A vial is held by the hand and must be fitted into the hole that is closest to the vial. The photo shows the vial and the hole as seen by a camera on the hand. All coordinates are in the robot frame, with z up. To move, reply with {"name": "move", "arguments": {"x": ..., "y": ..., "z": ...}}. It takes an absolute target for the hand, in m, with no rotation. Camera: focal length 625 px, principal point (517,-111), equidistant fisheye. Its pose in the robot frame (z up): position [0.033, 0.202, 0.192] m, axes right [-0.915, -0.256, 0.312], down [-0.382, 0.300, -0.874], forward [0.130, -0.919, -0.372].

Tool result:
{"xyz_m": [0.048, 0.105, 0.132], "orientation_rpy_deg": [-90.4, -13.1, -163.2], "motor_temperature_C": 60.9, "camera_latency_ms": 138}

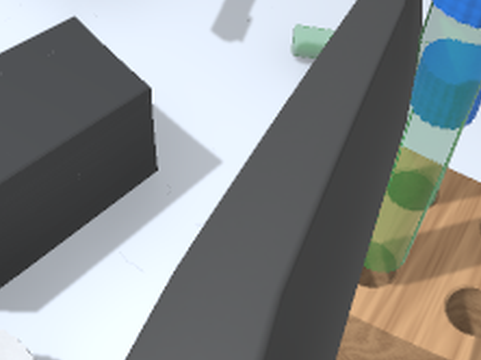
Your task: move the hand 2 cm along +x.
{"name": "move", "arguments": {"x": 0.068, "y": 0.105, "z": 0.132}}
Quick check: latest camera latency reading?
138 ms
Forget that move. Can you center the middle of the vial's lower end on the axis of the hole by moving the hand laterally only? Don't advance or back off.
{"name": "move", "arguments": {"x": 0.049, "y": 0.104, "z": 0.132}}
